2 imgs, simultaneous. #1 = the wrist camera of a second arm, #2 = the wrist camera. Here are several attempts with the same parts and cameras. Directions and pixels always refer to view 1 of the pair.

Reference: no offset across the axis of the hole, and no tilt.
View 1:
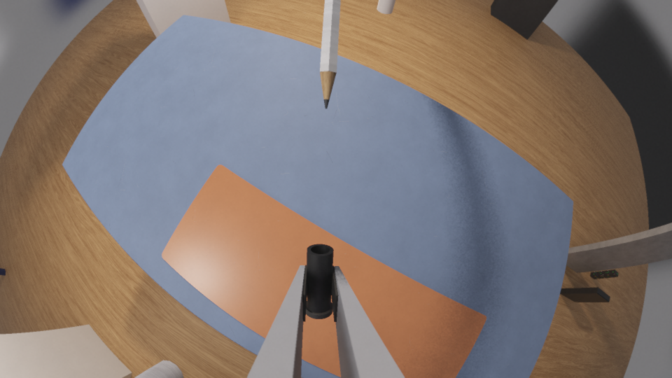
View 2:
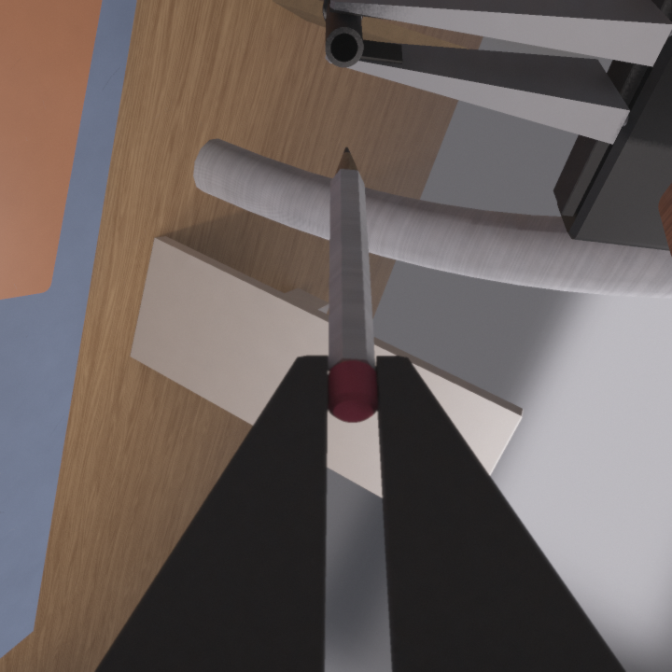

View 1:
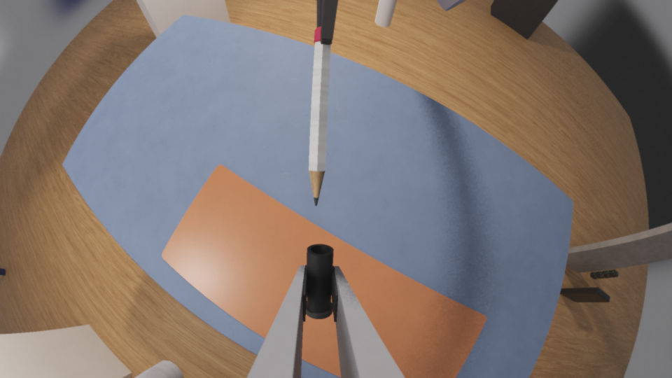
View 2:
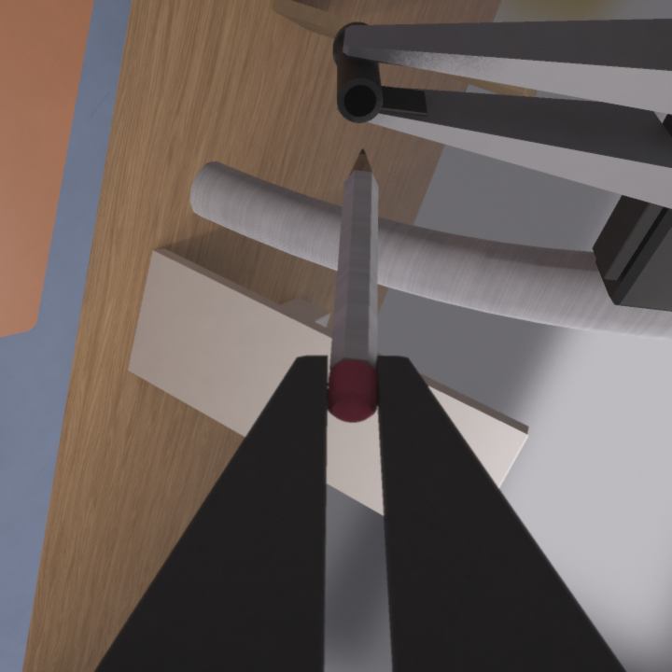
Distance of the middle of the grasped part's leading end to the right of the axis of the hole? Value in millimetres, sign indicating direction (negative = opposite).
-2.8

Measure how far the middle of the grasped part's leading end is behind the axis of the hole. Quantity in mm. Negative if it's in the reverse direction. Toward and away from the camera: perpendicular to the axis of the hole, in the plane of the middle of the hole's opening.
-0.5
